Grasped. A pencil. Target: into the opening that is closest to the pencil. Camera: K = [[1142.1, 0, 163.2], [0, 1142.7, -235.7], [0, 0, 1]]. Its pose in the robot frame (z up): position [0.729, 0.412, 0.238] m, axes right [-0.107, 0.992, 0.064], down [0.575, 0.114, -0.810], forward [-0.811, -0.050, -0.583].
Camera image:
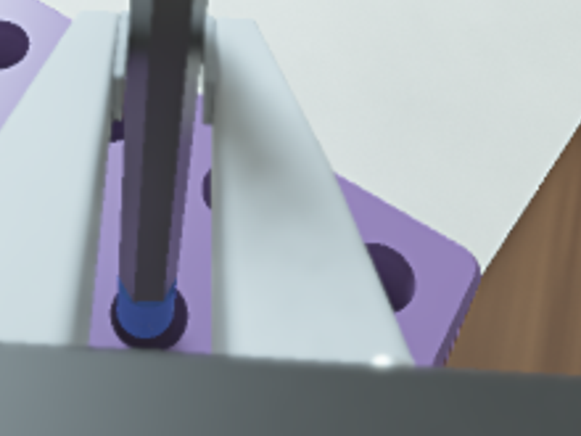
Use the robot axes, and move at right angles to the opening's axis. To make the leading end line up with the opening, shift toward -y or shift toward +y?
+y

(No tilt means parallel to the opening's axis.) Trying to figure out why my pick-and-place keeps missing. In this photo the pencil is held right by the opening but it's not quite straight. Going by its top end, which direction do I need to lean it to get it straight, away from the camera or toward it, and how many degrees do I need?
Away from the camera, 5°

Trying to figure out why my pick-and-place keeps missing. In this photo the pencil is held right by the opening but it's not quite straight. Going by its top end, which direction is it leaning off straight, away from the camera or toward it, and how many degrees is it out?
Toward the camera, 5°

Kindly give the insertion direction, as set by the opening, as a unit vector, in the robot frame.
[0.00, 0.00, -1.00]

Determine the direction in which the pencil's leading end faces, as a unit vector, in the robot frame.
[-0.09, 0.01, -1.00]

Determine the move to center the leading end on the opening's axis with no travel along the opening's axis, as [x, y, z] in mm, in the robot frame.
[0.1, 0.8, 0.0]

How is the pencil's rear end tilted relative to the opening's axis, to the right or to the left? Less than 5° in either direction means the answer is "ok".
ok

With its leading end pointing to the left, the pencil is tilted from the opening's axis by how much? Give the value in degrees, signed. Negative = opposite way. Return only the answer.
-1

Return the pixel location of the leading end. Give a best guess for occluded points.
(144, 311)

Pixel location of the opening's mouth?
(149, 314)

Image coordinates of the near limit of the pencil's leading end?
(142, 334)

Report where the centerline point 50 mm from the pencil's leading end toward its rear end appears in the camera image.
(156, 165)

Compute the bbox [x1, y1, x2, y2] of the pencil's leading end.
[122, 288, 167, 334]

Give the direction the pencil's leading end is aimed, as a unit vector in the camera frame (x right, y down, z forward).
[-0.04, 0.75, 0.66]

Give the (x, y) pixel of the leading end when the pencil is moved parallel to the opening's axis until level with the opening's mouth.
(144, 312)

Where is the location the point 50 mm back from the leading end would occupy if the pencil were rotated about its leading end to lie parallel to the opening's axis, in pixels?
(162, 138)

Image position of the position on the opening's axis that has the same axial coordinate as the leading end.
(149, 312)
